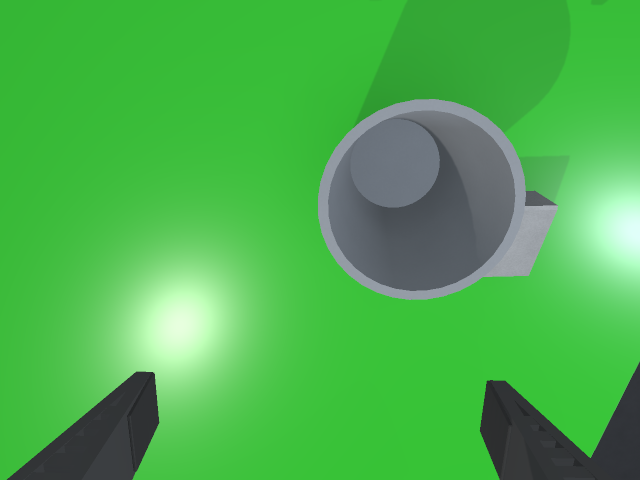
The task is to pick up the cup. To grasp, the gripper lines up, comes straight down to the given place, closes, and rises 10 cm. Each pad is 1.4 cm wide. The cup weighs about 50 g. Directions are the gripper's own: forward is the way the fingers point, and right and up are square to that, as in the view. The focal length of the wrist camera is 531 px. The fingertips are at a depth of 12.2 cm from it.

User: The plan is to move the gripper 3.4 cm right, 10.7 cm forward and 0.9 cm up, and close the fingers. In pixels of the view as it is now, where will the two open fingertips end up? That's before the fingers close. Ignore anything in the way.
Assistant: [316, 224] and [497, 228]

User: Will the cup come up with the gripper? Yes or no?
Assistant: Yes
